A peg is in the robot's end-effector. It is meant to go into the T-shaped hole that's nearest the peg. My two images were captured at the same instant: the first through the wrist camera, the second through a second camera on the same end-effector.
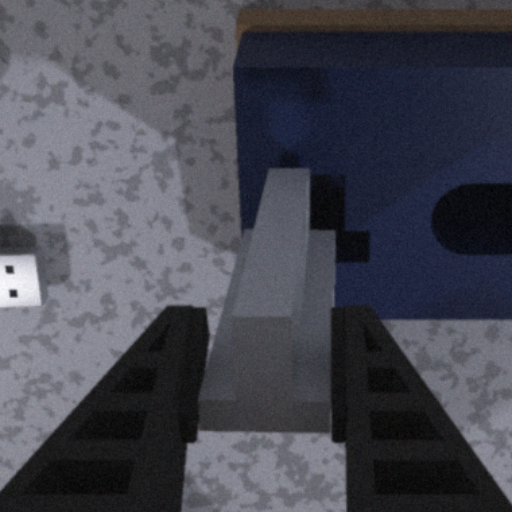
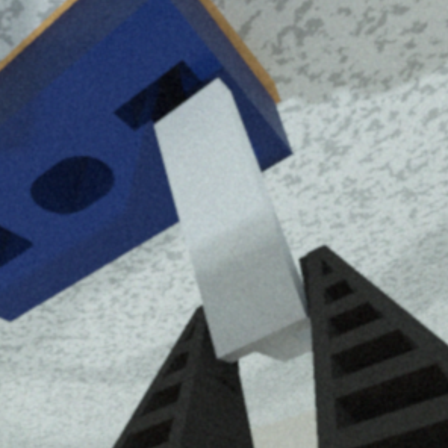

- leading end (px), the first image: [289, 211]
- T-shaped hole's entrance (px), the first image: [319, 219]
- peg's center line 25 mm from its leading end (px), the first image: [279, 275]
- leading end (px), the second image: [207, 123]
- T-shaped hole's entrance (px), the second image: [174, 114]
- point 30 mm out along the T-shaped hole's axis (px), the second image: [195, 223]
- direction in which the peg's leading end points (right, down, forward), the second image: [-0.24, -0.86, 0.45]
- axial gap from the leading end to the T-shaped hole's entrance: 3.7 mm
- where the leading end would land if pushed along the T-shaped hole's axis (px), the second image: [204, 111]
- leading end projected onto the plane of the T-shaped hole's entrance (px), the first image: [290, 201]
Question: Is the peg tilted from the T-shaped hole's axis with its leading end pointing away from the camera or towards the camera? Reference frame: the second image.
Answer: towards
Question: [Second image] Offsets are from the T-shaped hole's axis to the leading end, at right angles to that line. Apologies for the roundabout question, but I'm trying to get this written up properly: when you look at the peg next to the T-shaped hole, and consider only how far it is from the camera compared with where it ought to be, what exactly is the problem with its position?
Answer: It's too far from the camera
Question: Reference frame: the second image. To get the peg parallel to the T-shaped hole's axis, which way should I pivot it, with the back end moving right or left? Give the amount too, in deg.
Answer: left, 4°
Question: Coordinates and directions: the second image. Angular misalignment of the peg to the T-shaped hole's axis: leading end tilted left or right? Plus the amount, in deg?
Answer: left, 4°
